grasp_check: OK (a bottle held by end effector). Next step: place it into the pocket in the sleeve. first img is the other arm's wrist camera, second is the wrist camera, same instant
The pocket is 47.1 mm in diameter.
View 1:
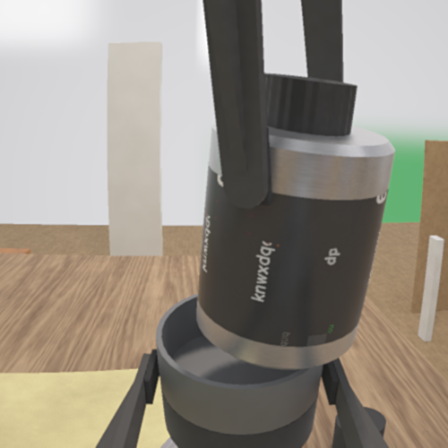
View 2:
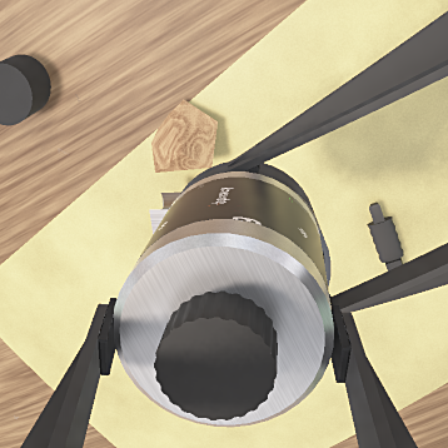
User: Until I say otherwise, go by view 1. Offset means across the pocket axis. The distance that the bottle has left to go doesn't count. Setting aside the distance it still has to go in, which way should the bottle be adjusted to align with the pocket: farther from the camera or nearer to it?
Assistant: Farther
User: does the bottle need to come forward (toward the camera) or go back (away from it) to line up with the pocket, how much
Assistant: back, 2 mm
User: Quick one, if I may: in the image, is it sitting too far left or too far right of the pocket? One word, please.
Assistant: right
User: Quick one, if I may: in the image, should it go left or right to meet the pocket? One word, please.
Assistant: left
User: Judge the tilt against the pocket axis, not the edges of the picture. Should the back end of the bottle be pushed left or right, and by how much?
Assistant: Left, 4.6°
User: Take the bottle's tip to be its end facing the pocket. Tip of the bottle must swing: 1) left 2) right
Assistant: 2
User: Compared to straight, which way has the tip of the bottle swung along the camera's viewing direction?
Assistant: Toward the camera
